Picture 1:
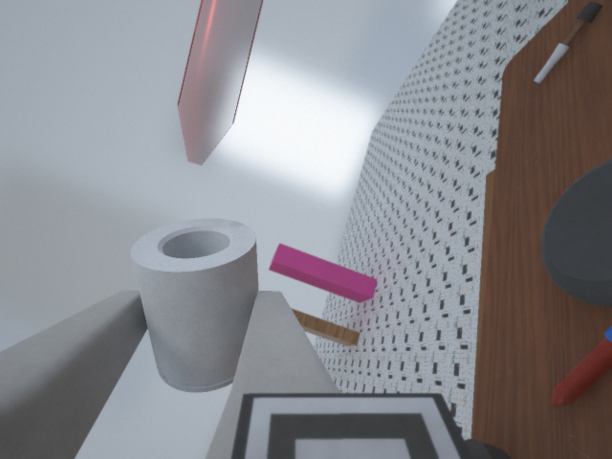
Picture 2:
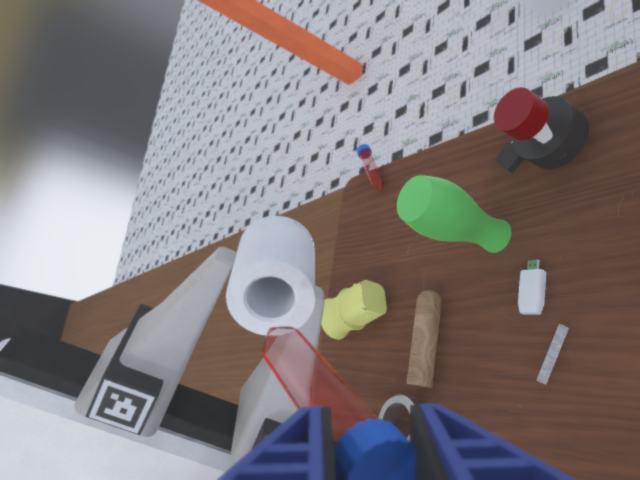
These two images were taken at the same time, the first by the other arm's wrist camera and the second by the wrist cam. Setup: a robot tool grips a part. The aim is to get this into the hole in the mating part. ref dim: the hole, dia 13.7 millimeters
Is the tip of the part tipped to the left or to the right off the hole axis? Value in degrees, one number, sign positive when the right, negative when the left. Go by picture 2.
-19.3

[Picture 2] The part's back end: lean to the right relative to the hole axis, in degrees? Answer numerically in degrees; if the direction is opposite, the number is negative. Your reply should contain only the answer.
19.3
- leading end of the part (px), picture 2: x=272, y=332
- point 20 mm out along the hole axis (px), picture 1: x=184, y=144
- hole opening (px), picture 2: x=270, y=299

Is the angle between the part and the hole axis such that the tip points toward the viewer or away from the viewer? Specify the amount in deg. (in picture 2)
14.6 degrees away
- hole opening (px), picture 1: x=196, y=240
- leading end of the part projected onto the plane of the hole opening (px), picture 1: x=203, y=238
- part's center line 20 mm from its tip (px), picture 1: x=218, y=61
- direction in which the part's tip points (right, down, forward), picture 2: [-0.37, -0.22, 0.90]
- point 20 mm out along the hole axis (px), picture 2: x=264, y=342
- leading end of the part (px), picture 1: x=194, y=163
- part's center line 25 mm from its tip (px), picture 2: x=306, y=376
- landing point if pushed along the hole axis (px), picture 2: x=276, y=298

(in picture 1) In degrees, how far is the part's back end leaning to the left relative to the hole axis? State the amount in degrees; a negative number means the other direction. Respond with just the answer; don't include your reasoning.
-19.4

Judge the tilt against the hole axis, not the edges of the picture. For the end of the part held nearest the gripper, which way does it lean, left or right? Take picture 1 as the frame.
right
